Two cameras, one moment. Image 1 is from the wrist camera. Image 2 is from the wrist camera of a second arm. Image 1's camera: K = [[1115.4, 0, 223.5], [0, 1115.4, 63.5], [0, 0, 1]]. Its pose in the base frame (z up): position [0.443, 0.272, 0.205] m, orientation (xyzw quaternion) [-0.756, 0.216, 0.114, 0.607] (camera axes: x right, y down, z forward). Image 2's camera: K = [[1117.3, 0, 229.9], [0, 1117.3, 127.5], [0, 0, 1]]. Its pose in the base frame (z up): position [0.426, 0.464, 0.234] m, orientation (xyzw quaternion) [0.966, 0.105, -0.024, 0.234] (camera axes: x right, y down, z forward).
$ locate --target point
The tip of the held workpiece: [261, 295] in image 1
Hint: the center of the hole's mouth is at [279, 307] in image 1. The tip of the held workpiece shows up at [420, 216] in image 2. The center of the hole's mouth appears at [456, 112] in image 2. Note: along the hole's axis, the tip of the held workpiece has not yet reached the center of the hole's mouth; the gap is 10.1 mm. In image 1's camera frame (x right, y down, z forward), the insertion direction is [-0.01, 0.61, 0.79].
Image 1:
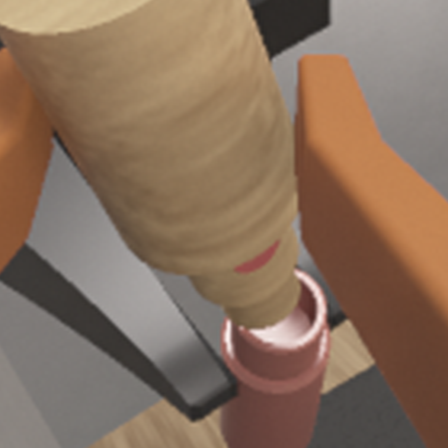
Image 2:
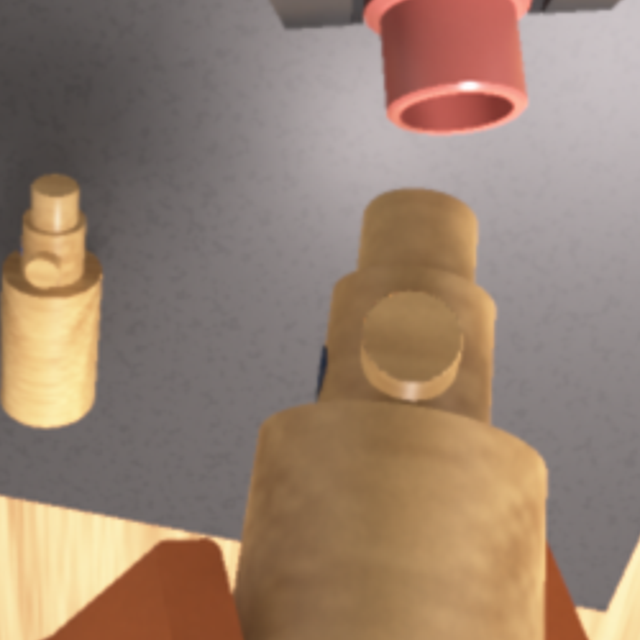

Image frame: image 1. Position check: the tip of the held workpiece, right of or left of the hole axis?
Left

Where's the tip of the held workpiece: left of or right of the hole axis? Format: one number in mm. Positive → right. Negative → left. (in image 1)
-2.6

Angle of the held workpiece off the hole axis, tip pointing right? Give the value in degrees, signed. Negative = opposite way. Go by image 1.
18

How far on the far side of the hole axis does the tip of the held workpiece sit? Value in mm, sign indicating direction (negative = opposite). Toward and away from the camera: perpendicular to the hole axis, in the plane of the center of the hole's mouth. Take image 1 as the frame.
-3.5

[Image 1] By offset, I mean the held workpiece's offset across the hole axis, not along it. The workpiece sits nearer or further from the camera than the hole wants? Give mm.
Nearer, 3.5 mm.

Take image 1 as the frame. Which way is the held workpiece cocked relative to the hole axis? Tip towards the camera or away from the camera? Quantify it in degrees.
Towards, 5°
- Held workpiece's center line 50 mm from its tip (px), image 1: [136, 36]
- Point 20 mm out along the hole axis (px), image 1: [287, 238]
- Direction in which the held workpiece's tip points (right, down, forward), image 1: [0.28, 0.68, 0.68]
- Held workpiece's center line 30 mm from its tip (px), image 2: [391, 533]
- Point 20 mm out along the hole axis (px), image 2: [476, 316]
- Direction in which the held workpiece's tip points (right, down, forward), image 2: [0.17, -0.82, 0.55]
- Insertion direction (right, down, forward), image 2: [-0.02, -0.94, 0.33]
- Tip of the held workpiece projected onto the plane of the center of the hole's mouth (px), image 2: [412, 118]
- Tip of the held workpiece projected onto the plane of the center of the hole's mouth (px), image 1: [258, 327]
